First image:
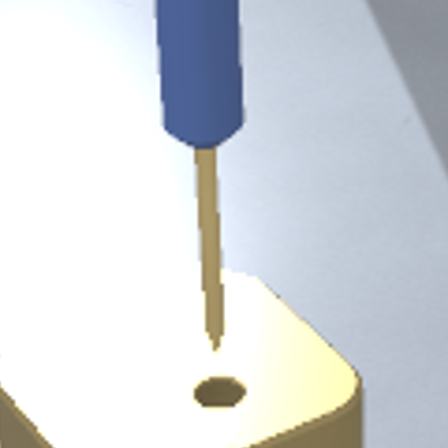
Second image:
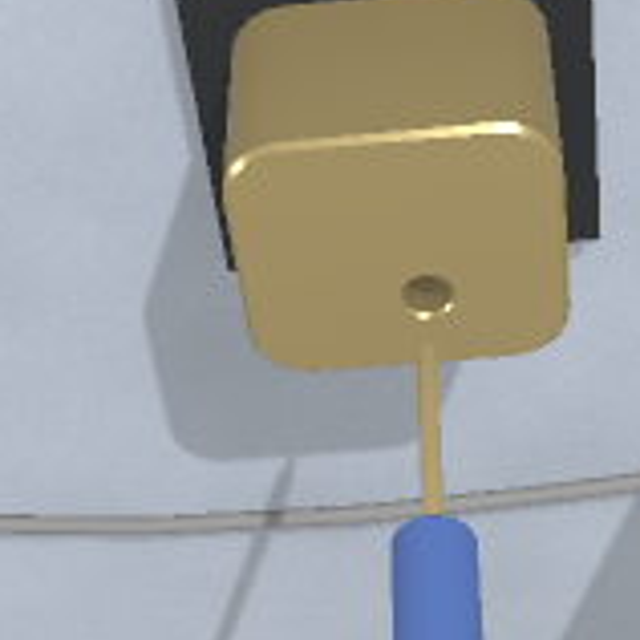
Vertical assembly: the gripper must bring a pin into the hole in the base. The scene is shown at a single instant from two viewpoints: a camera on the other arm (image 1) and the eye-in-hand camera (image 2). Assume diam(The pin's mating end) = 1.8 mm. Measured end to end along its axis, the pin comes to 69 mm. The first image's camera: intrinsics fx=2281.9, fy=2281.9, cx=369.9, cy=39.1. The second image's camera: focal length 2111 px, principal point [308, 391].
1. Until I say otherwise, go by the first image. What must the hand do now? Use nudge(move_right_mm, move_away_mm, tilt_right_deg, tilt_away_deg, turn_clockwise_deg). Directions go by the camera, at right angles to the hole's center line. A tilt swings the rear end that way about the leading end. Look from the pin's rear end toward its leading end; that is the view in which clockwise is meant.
nudge(0.1, 0.5, 0, 0, 0)
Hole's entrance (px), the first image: [219, 392]
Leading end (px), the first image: [216, 353]
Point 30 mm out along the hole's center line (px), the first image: [202, 101]
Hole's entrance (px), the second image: [427, 296]
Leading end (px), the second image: [425, 336]
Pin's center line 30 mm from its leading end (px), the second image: [436, 607]
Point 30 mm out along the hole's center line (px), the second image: [438, 556]
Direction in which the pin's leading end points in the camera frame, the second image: [0.01, -0.69, 0.72]
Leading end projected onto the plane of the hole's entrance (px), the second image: [424, 300]
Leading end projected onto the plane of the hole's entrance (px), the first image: [218, 396]
